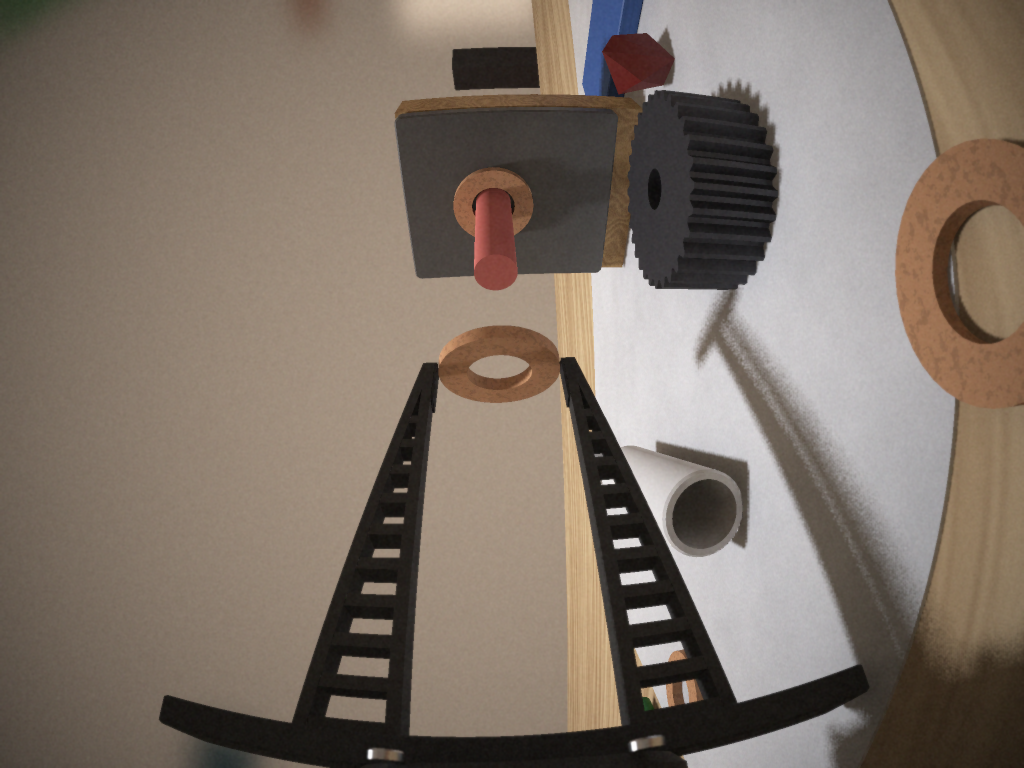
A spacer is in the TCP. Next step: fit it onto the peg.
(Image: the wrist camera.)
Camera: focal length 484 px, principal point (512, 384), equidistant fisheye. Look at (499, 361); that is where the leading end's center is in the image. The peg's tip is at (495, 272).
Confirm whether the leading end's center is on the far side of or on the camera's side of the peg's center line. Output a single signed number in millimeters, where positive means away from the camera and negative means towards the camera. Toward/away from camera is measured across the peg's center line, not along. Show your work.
Leading end at (499, 361), peg at (495, 272)
Gap along the axis ≈ 43.8 mm
Pushed straight on, it lands at (495, 279)
Its miss has a component of 6.9 px away from the camera
Scale that way ≈ 2.18 px/mm
Offset = 6.9 / 2.18 = 3.2 mm
Final answer: 3.2

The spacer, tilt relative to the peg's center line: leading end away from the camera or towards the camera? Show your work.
If it were straight, the spacer would be seen about 45° from end-on
It's seen about 56° from end-on
Its rear end leans 56 - 45 = 11° away from the camera, so its leading end points towards the camera
Final answer: towards
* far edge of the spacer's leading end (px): (500, 391)
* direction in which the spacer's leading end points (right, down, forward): [-0.05, -0.86, 0.51]
